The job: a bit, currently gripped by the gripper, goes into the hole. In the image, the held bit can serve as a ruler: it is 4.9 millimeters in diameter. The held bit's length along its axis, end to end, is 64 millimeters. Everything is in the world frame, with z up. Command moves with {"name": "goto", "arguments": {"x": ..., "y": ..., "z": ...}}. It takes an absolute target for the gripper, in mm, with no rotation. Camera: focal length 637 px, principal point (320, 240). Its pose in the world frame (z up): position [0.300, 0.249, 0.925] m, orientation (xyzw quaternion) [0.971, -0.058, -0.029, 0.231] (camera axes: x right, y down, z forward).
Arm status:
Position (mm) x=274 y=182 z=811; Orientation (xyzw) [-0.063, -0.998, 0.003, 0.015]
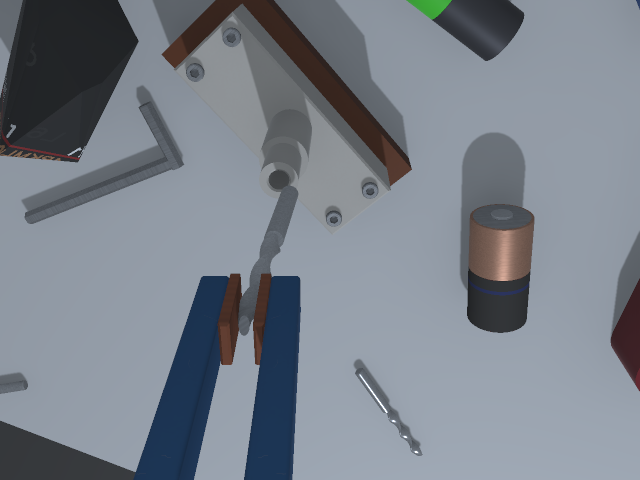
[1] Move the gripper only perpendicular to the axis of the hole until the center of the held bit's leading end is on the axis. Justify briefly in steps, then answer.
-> Now at x=274 y=182 z=811
Move by x=-3 y=3 z=0
x: 274 - 3 = 271
y: 182 + 3 = 185
z: 811 + 0 = 811
Answer: {"name": "goto", "arguments": {"x": 271, "y": 185, "z": 811}}
